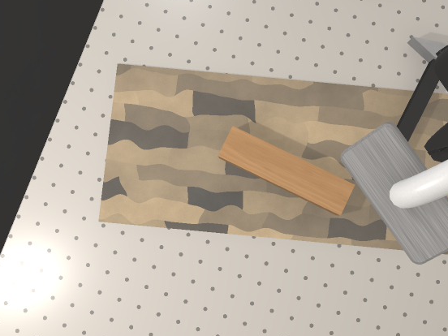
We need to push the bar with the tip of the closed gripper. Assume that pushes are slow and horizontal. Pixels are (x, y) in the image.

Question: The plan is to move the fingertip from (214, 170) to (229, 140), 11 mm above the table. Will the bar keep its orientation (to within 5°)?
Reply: No
